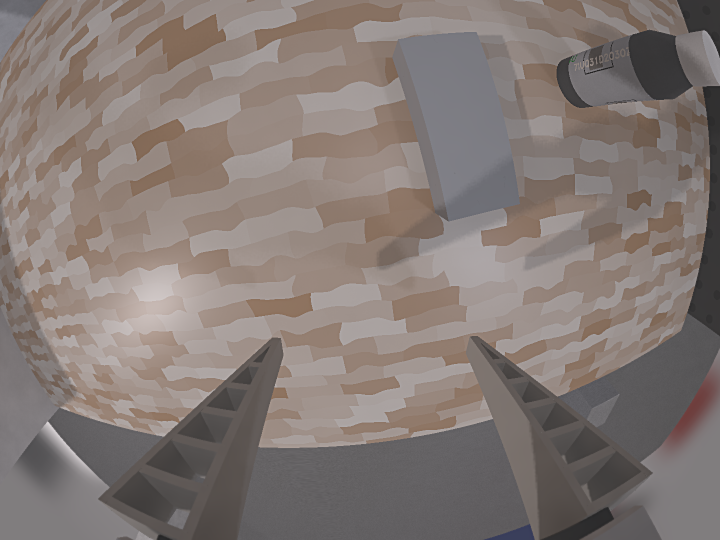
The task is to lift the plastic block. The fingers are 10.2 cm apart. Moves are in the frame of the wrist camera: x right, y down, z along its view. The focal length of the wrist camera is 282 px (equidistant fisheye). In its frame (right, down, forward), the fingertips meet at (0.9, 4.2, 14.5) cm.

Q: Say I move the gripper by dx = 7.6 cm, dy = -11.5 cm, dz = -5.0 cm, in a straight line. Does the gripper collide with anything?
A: No

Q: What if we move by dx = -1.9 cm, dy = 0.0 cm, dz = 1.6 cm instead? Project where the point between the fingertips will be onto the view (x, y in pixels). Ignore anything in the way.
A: (343, 341)

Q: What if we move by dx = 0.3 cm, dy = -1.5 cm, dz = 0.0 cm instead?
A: (382, 320)

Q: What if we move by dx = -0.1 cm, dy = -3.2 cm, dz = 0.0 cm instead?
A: (374, 288)
